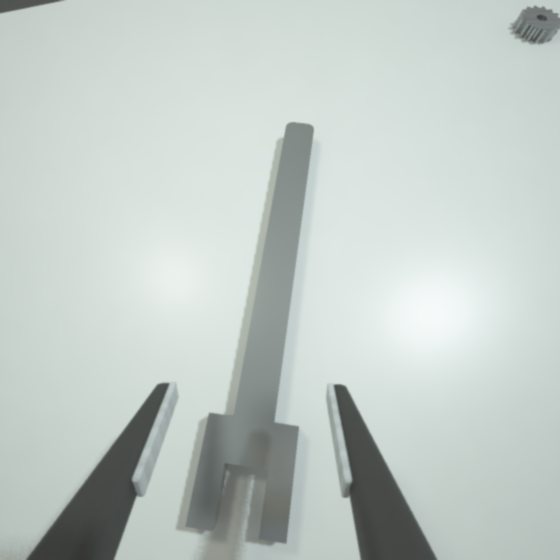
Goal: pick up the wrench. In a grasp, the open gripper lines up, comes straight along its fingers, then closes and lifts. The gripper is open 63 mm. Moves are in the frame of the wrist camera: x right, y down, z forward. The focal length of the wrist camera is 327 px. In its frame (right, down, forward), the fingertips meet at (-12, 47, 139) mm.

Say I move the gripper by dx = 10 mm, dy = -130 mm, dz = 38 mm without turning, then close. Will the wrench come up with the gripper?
No.

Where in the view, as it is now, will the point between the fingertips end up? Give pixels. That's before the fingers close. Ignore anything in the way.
(276, 126)

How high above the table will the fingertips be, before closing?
87 mm

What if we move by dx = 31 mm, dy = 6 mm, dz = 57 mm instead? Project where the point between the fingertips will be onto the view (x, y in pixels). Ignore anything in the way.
(311, 367)

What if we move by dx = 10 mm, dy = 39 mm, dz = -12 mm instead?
(276, 500)
